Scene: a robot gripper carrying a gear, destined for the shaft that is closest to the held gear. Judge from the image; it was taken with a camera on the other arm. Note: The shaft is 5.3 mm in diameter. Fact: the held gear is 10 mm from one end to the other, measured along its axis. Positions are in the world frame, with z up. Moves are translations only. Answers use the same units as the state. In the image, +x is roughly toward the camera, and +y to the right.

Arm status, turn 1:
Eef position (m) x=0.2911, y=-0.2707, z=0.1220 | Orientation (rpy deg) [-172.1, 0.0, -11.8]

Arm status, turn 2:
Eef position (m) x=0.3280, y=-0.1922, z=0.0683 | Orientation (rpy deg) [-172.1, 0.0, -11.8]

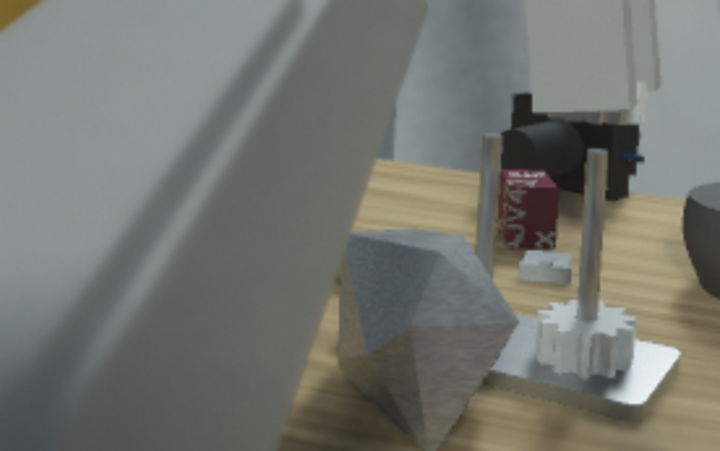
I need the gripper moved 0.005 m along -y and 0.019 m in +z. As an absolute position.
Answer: x=0.3280, y=-0.1972, z=0.0873
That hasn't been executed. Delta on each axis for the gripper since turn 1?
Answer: x=0.0369, y=0.0785, z=-0.0537
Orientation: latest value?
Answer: [-172.1, 0.0, -11.8]
